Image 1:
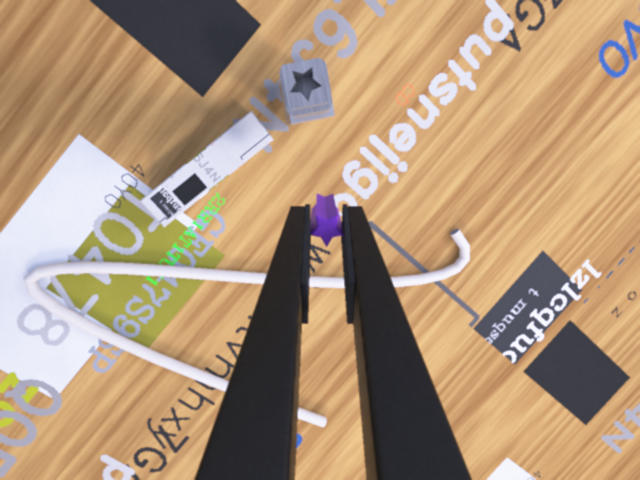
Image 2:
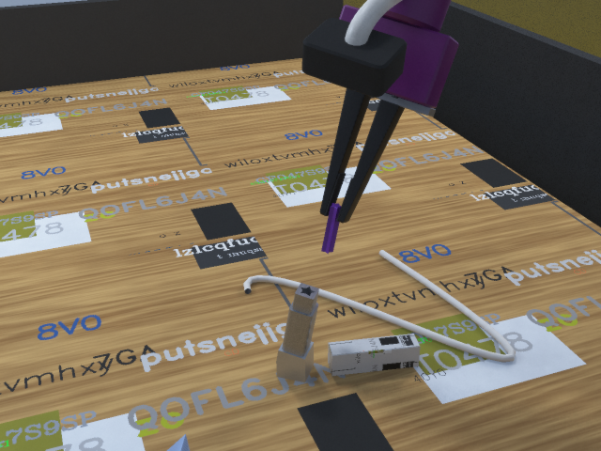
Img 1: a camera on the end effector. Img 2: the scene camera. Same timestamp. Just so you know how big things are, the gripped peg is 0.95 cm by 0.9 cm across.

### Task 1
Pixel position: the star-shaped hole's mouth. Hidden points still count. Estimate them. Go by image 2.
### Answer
[307, 291]
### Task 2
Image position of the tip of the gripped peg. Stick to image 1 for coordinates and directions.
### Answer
[324, 204]
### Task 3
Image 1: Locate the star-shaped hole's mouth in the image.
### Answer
[304, 83]
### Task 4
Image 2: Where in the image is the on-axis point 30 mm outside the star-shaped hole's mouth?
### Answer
[313, 257]
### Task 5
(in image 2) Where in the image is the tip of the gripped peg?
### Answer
[326, 250]
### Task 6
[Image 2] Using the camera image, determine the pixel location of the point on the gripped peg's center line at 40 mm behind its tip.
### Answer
[336, 206]
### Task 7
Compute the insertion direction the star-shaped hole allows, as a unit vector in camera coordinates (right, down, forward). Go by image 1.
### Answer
[0.00, -0.25, 0.97]
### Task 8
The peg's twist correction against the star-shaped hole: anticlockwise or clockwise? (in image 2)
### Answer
The twist correction is anticlockwise.
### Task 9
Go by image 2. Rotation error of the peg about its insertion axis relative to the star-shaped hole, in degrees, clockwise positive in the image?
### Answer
+10.4
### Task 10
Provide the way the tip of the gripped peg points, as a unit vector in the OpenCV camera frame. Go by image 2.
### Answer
[-0.15, 0.85, 0.51]
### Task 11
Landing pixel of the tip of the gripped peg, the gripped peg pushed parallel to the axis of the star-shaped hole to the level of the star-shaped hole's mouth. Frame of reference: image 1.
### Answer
[324, 199]
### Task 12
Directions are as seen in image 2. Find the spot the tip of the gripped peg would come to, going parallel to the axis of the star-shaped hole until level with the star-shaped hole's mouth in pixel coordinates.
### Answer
[324, 262]
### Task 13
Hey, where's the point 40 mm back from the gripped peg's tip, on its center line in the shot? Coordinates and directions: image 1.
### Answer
[326, 228]
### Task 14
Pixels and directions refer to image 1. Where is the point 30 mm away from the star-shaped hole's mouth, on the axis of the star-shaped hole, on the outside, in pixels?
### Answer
[301, 72]
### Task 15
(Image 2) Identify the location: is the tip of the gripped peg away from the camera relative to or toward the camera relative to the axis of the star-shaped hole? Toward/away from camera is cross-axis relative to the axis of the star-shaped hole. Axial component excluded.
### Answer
Away
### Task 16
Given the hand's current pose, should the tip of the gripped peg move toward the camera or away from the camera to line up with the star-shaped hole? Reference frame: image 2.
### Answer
Toward
